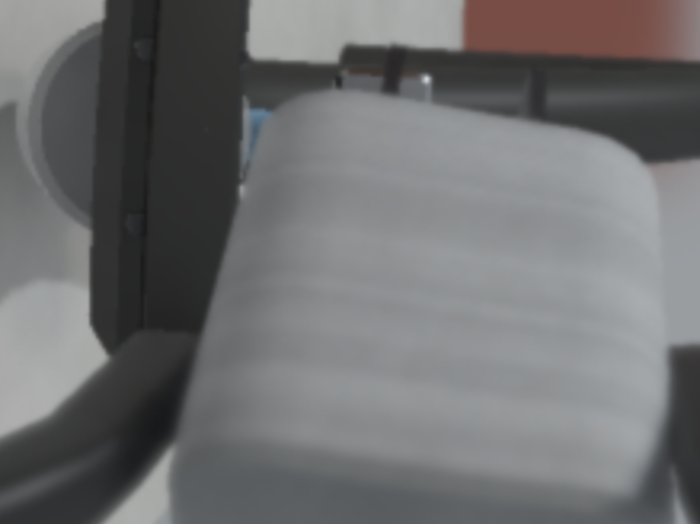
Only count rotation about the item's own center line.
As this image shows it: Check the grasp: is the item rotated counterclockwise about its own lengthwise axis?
No

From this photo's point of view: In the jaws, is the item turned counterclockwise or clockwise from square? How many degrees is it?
Clockwise, 14°
